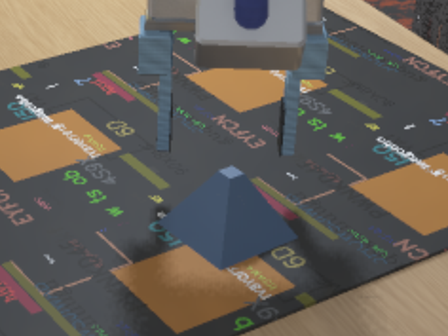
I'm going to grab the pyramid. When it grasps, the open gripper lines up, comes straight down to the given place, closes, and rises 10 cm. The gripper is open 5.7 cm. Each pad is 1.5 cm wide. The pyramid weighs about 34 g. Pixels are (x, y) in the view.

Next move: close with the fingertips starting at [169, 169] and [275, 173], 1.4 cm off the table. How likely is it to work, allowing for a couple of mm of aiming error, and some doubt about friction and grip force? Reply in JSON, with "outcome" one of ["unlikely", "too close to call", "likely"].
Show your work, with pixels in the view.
Way in: clear.
Between the pads: nothing. They close 0.5 cm to the side of it.
Answer: {"outcome": "unlikely"}
